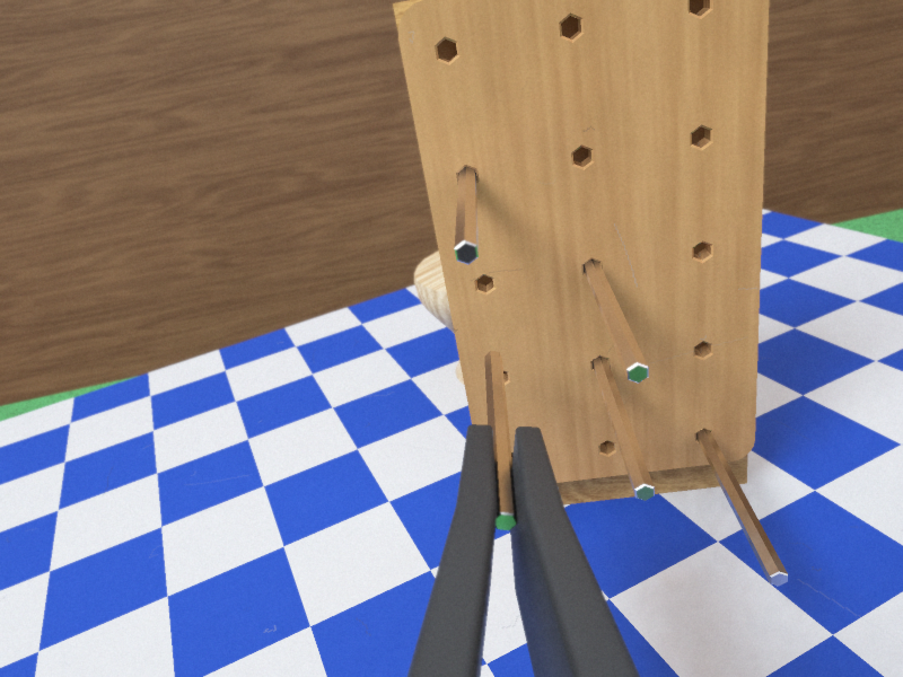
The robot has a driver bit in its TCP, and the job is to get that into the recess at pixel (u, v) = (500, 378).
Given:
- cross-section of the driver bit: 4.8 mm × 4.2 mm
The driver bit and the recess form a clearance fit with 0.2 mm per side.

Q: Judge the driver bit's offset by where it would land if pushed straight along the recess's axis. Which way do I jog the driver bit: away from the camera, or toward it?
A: away
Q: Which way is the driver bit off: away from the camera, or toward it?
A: toward
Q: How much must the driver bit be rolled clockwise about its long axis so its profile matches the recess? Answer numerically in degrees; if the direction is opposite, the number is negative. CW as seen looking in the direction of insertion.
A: 11
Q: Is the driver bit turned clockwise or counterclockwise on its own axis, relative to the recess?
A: counterclockwise
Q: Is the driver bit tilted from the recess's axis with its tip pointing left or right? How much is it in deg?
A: 0°
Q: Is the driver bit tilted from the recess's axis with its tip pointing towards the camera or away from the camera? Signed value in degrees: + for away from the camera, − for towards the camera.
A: 0
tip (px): x=493, y=357
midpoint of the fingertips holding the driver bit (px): x=500, y=469
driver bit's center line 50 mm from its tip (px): x=501, y=475
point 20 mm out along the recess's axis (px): x=503, y=415
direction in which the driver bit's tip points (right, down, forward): [0.02, -0.45, 0.89]
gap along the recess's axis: 16.6 mm
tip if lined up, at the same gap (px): x=502, y=408
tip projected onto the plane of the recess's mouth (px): x=491, y=329
